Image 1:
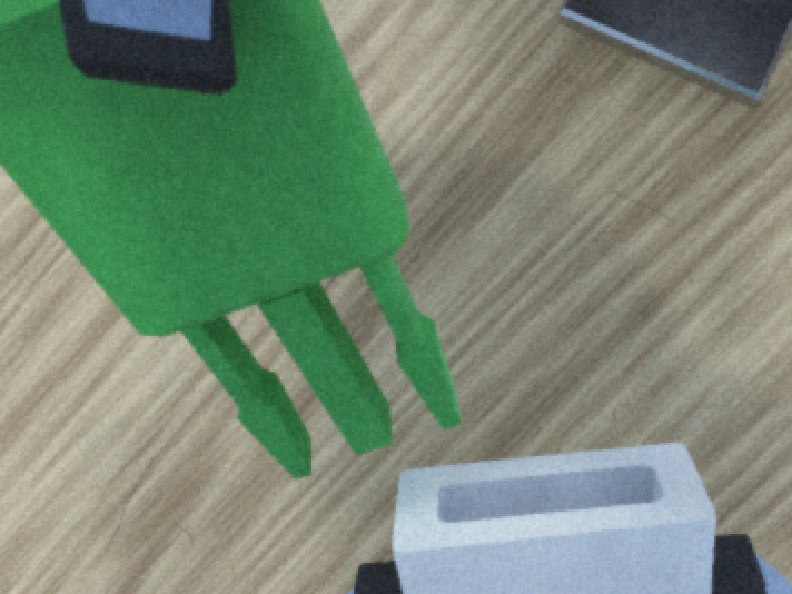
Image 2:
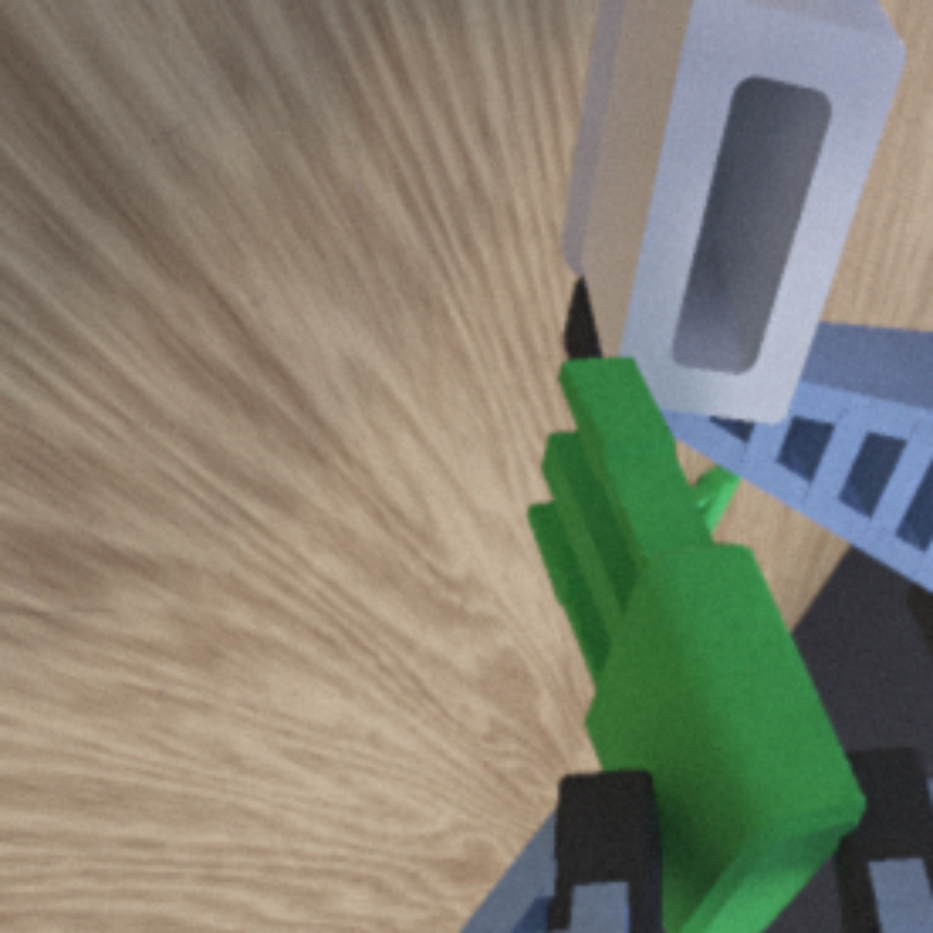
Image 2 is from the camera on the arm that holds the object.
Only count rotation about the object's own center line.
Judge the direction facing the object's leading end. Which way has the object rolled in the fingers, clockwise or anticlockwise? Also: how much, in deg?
20.4° anticlockwise
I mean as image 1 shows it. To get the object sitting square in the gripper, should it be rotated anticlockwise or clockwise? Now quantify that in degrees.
20.4° anticlockwise
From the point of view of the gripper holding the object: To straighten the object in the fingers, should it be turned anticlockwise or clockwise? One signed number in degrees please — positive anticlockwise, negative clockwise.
20.4
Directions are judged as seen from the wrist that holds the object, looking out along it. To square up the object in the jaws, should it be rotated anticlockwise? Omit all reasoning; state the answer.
Yes
